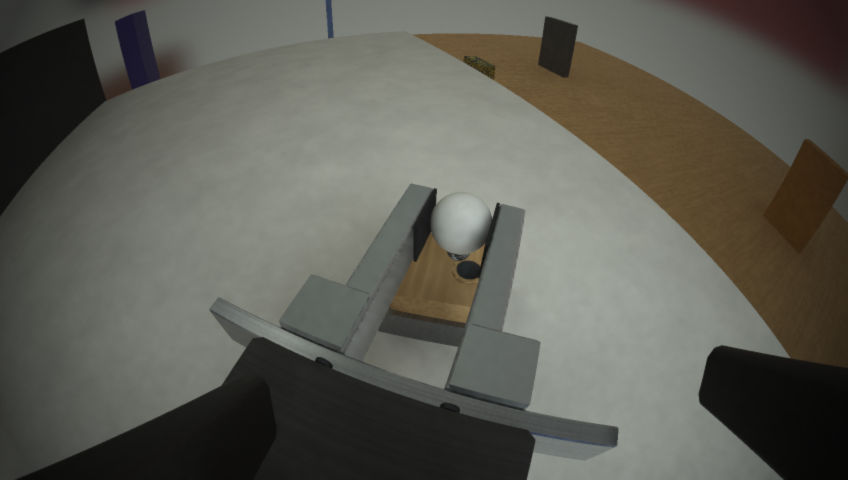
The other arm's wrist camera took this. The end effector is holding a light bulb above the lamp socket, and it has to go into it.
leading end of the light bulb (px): (458, 250)
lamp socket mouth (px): (468, 269)
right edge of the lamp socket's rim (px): (481, 271)
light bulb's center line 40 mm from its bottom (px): (462, 207)
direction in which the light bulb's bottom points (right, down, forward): [0.05, 0.47, 0.88]
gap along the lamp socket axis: 12 mm
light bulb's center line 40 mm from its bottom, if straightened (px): (467, 182)
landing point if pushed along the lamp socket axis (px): (456, 266)
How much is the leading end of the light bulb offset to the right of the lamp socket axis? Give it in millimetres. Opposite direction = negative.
-7
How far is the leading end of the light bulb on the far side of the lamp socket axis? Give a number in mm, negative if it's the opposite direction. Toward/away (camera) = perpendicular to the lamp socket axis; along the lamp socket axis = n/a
1
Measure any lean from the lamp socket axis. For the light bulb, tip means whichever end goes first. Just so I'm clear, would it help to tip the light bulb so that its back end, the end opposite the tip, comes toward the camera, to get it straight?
No
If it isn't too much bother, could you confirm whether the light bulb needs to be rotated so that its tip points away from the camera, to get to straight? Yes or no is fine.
No
